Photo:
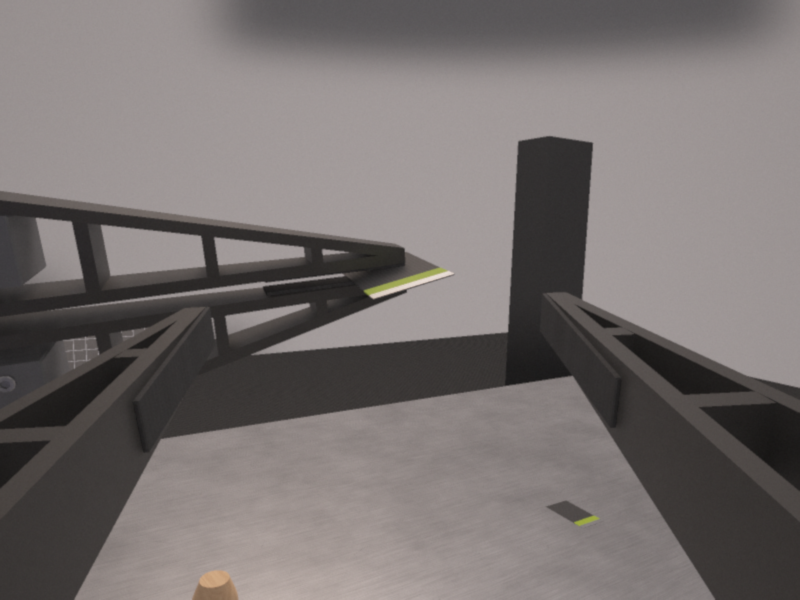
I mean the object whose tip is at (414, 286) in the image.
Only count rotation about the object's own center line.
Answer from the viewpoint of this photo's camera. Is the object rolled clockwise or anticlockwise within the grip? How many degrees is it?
10° anticlockwise
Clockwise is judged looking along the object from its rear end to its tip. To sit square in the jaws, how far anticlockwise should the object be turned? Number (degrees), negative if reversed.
10
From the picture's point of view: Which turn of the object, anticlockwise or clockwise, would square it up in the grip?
Clockwise
